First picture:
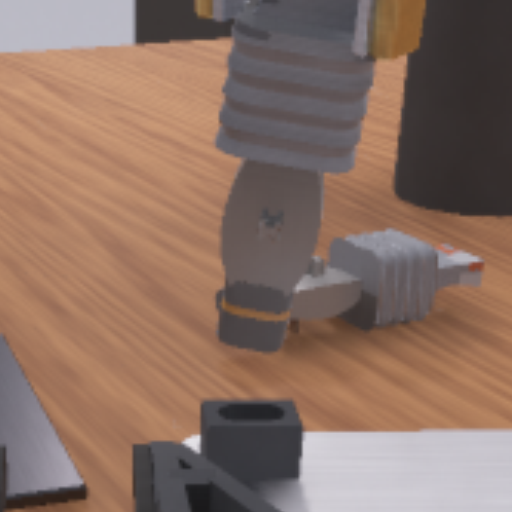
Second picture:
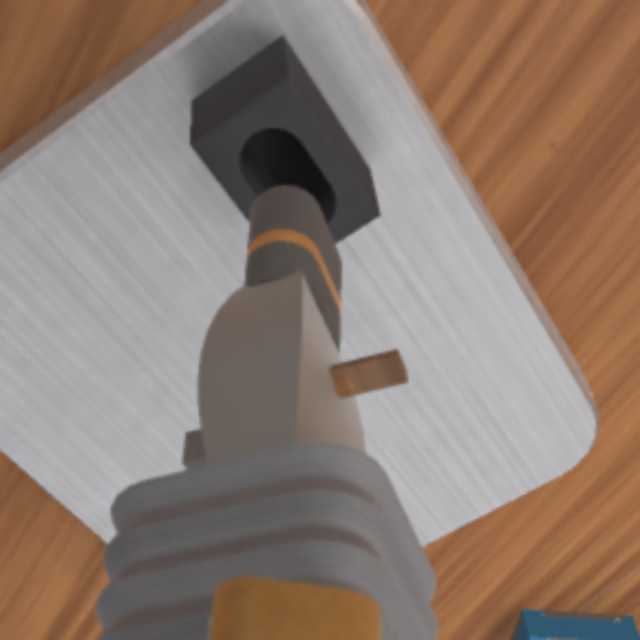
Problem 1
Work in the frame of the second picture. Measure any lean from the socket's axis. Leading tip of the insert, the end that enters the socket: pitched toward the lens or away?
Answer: Toward the lens
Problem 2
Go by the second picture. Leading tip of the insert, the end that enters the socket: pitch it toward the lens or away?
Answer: Away
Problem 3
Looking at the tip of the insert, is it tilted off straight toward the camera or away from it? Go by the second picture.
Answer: Toward
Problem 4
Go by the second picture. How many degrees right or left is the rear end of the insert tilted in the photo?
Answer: 6° left.
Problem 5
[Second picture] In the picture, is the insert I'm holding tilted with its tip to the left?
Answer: No
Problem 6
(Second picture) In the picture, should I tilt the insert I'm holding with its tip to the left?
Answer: Yes
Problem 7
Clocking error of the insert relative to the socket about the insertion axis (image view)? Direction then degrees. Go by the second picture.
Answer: CW 13 deg
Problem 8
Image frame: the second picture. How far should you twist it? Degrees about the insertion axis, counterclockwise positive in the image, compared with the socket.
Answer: +13
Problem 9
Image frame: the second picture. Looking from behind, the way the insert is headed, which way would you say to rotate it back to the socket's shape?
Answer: Counterclockwise.
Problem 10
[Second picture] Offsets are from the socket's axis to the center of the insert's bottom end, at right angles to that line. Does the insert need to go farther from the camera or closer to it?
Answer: Farther from the camera, by 1.5 mm.
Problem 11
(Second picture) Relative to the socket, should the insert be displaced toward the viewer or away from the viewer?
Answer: Away from the viewer
